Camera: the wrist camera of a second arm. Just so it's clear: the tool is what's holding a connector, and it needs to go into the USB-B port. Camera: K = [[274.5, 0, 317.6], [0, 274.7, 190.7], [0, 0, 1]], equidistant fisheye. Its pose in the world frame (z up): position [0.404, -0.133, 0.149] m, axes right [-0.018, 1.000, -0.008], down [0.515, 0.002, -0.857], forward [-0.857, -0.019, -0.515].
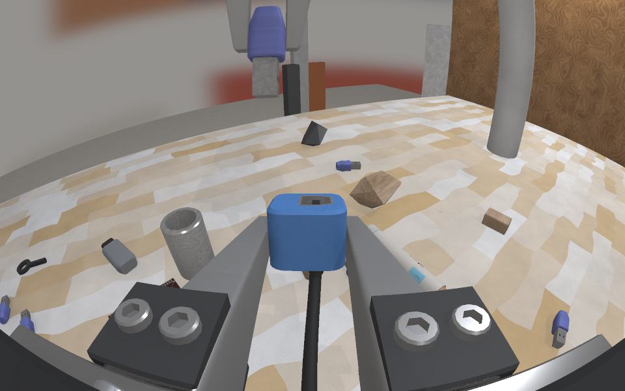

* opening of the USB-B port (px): (315, 200)

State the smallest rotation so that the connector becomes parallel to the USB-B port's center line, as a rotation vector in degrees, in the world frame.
[0, 0, 0]
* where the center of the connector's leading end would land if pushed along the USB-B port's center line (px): (268, 187)
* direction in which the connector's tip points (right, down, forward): [-0.01, 0.97, 0.23]

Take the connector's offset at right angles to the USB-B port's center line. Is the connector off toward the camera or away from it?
away

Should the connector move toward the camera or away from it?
toward

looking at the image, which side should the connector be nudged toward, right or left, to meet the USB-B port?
right

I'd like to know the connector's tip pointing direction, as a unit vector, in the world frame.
[0.30, -0.01, -0.95]
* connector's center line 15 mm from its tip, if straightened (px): (266, 50)

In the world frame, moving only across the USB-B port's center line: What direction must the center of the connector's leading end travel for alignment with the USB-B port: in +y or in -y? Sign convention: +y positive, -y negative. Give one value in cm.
1.6
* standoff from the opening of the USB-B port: 2.9 cm
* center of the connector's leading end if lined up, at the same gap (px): (315, 89)
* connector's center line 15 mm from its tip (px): (266, 50)

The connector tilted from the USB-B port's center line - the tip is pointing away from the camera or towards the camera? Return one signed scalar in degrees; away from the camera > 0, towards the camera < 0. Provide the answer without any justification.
0
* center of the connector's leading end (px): (266, 96)
